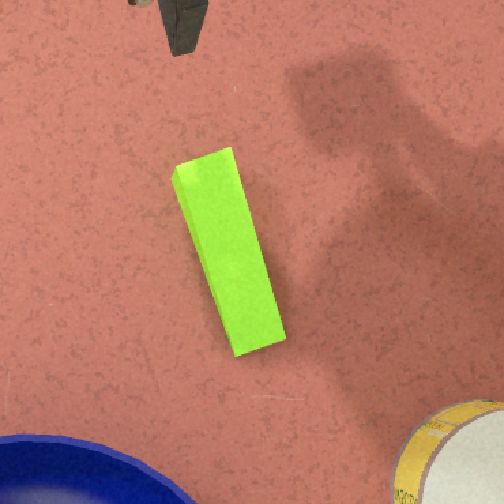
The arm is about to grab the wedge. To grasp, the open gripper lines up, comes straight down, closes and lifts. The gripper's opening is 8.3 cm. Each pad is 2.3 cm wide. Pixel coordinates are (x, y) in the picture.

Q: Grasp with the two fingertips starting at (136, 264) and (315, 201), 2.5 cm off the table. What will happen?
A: The fingers miss it, and close on air.
